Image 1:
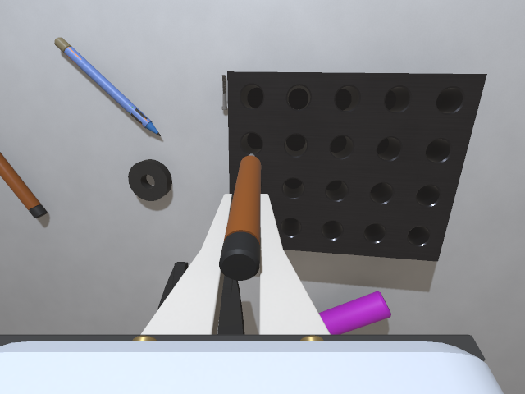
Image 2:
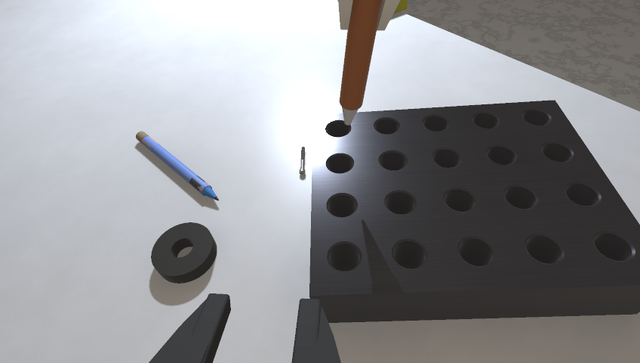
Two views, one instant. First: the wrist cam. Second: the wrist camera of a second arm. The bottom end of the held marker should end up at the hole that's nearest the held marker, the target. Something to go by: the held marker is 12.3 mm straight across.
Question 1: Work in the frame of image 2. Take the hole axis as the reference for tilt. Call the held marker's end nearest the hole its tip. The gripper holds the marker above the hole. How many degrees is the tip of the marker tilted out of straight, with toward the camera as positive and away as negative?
-8.7°
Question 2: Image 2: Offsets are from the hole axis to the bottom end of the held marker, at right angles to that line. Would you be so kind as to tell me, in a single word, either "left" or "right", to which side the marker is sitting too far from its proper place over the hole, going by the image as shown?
right
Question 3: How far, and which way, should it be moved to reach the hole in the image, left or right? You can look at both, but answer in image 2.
5.0 mm left
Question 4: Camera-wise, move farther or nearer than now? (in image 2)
Farther
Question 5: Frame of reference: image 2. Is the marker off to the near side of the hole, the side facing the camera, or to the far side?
near
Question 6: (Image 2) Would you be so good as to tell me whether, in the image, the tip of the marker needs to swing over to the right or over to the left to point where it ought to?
It needs to swing 6.9° over to the right.
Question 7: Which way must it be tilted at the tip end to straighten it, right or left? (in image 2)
right
